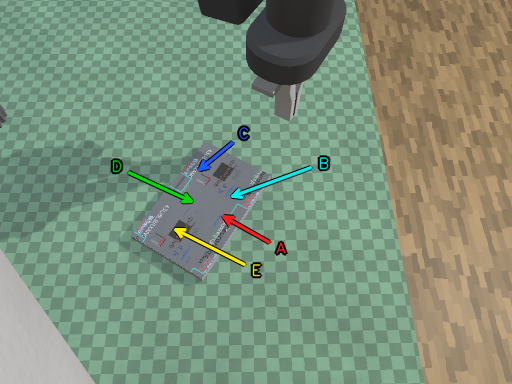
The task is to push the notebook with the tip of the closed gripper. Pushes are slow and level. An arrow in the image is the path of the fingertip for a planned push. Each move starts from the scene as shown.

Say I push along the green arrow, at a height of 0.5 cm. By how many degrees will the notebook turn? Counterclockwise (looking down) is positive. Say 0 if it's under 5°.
0

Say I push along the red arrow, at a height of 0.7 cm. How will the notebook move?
It slides along with almost no turn.

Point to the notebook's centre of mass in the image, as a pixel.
(203, 206)
